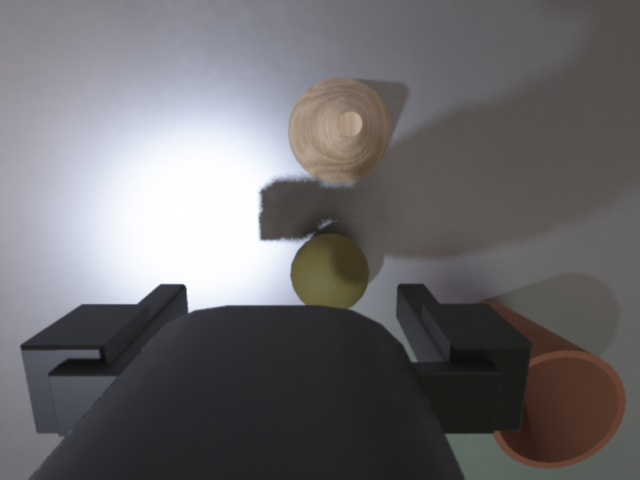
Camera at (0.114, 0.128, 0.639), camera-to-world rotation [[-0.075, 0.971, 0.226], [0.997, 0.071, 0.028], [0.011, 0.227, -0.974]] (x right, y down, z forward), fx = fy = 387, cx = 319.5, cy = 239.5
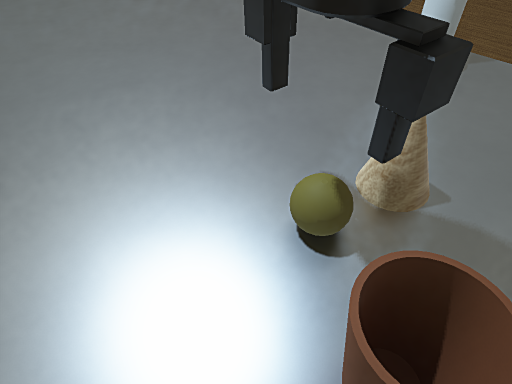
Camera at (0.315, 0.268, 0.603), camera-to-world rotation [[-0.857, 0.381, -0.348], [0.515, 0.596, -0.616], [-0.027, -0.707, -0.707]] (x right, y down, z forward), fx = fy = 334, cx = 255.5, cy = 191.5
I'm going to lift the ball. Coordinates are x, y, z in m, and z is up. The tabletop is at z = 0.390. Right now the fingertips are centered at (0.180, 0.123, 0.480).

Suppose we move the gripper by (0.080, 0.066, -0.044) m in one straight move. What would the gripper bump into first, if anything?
The cup

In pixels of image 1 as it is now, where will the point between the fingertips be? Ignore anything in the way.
(398, 404)
